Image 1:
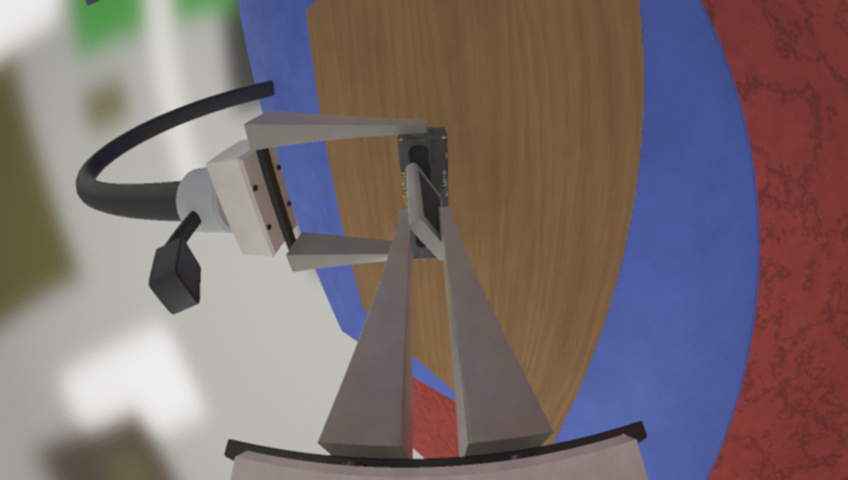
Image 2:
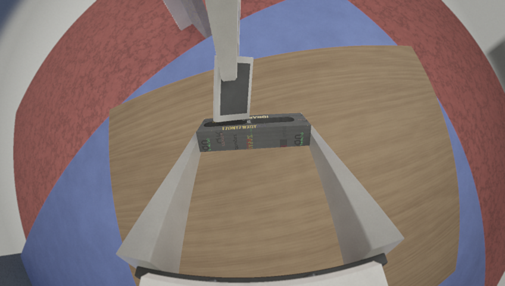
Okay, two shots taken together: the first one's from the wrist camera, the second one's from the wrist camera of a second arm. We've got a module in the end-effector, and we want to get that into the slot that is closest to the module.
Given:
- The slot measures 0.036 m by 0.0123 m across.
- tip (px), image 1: [423, 182]
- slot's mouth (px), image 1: [420, 173]
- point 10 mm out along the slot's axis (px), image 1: [420, 180]
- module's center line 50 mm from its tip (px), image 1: [431, 241]
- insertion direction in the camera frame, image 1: [-0.01, -0.62, 0.79]
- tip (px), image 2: [231, 119]
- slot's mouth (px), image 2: [225, 123]
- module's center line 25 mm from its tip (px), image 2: [233, 88]
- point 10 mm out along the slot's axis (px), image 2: [223, 111]
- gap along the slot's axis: 2.3 mm
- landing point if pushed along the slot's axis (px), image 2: [232, 121]
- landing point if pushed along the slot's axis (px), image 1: [423, 180]
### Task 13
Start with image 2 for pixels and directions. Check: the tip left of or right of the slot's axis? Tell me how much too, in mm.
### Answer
right, 5.5 mm
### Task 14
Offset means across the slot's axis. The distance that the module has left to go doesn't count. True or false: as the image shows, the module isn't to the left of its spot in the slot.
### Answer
True
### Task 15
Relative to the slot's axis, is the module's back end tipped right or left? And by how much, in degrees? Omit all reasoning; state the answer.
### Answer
right, 8°
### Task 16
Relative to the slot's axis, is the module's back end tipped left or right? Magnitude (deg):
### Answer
right, 8°
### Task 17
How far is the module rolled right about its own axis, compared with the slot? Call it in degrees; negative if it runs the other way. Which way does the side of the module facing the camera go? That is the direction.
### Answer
30
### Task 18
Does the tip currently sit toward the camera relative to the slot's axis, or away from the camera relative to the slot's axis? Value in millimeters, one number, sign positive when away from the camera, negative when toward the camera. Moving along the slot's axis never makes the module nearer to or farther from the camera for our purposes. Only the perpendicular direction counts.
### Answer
0.9
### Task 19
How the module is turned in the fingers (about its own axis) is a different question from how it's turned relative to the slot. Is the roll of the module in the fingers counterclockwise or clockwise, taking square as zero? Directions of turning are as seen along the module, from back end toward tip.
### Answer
counterclockwise
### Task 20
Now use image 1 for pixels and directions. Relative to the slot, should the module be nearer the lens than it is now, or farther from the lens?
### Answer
Nearer
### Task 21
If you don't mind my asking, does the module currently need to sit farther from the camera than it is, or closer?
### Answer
closer
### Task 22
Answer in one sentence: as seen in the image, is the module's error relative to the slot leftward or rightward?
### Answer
Its error is rightward.
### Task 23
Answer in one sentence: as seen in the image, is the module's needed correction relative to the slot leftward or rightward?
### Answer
Its needed correction is leftward.
